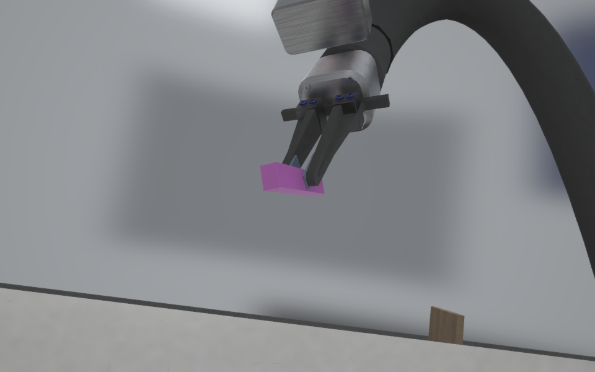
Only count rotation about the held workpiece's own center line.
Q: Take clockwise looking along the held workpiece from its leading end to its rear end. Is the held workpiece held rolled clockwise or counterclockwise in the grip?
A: Counterclockwise
